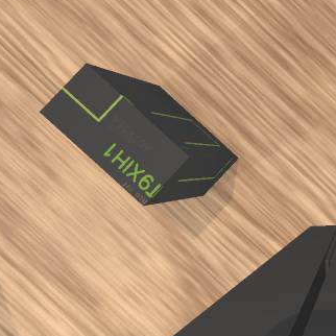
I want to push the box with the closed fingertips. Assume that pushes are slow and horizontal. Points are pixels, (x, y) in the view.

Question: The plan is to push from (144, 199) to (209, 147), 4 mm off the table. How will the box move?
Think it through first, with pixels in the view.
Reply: In the view, it goes mostly right.
The center of mass is at (152, 138). Projected to the push's height, it's at (178, 140).
The push's line passes below the center of mass.
Pushing right, below the center of mass, turns it counterclockwise.
Answer: It slides, and turns counterclockwise by about 40° (seen from above).
